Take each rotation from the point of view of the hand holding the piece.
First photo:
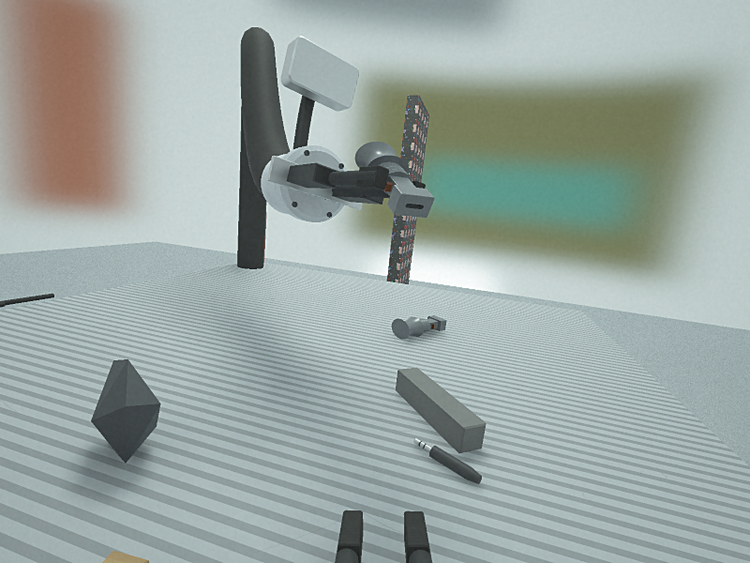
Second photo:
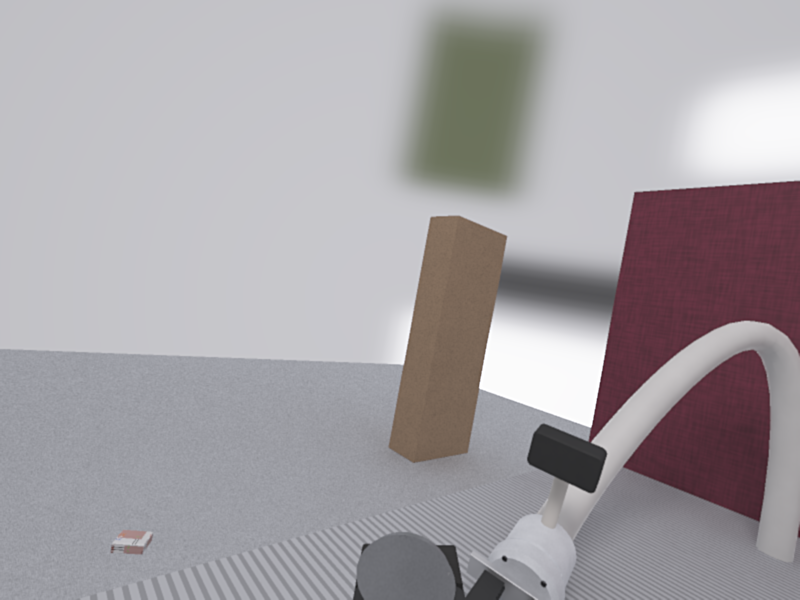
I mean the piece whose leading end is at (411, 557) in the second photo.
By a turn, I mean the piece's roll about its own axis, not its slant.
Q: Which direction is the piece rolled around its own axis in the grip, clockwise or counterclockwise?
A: Clockwise

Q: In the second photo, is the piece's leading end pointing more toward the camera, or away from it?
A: Away
